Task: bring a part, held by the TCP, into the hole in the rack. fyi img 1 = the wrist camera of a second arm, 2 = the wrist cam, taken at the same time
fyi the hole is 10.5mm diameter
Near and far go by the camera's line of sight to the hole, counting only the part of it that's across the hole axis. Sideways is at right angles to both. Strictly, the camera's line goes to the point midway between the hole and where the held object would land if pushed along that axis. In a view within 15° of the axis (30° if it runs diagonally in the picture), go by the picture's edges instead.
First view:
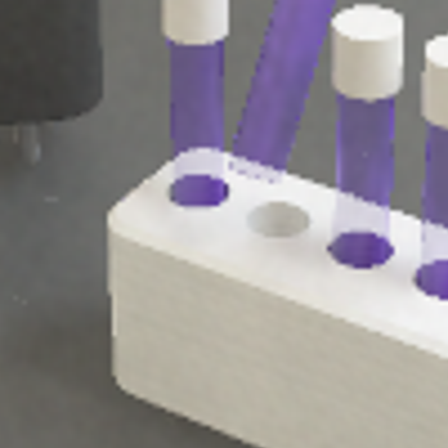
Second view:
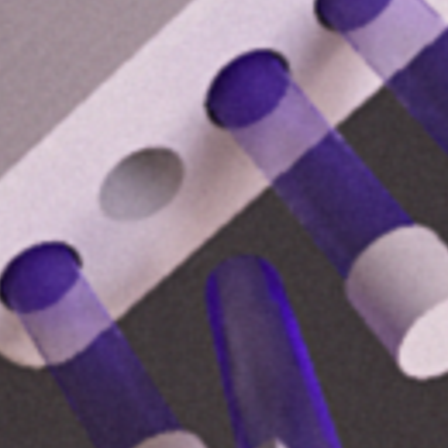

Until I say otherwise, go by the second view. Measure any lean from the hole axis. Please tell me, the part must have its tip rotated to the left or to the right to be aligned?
To the left.
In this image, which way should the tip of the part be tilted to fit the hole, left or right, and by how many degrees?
Left, 7 degrees
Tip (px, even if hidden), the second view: [243, 290]
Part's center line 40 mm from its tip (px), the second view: [283, 432]
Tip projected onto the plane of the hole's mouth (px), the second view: [188, 214]
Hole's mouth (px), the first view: [278, 219]
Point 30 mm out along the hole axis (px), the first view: [279, 57]
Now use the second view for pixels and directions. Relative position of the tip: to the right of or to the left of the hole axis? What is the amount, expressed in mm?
Right, 2.3 mm
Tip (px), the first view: [253, 177]
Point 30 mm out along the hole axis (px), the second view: [270, 366]
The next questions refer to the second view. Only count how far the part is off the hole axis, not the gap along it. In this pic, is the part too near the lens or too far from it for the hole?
Too far
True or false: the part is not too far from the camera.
False
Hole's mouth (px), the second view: [141, 185]
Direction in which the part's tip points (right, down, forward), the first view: [-0.28, 0.96, 0.09]
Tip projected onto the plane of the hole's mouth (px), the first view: [253, 248]
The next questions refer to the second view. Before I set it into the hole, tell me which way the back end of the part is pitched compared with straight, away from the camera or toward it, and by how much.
Toward the camera by 34°
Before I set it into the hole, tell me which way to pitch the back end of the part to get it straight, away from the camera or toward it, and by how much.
Away from the camera by 34°
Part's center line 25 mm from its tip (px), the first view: [299, 21]
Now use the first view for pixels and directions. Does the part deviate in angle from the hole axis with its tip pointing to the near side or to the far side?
Near side
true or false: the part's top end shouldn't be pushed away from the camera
true
